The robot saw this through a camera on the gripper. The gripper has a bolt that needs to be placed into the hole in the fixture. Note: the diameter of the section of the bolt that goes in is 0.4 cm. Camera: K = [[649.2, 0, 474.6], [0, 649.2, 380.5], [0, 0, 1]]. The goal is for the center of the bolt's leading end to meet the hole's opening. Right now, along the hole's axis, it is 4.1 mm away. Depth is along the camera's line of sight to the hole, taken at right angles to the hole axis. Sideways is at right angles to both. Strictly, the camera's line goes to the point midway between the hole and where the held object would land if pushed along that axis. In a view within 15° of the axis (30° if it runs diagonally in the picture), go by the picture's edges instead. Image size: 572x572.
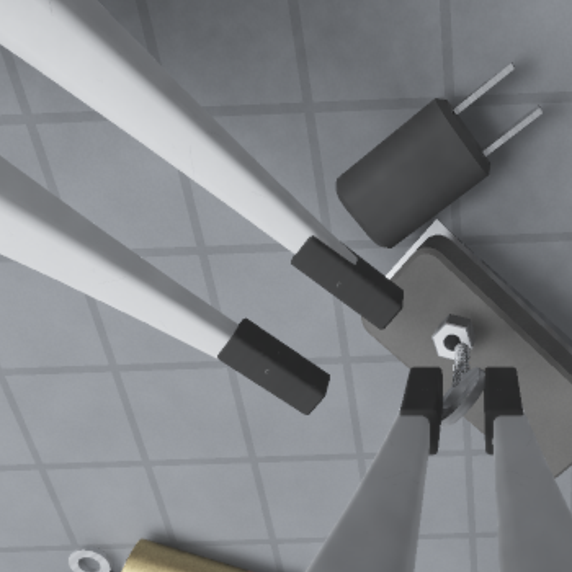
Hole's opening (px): [452, 342]
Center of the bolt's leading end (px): [462, 349]
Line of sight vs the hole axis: 21.1°
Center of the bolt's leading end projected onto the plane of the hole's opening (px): [464, 344]
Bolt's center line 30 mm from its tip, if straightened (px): [446, 396]
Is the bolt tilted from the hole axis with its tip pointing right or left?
Left
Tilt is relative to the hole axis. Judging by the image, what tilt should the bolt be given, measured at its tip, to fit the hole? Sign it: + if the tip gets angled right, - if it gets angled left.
5.6°
